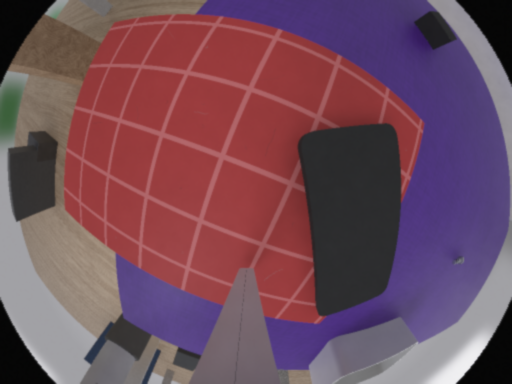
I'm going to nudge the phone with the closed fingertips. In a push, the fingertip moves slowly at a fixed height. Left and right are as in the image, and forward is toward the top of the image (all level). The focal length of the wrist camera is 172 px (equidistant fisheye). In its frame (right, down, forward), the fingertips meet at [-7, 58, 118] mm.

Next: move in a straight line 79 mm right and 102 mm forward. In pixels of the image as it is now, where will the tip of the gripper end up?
[363, 129]

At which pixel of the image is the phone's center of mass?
[360, 237]

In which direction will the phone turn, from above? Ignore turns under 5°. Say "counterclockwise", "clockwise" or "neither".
clockwise
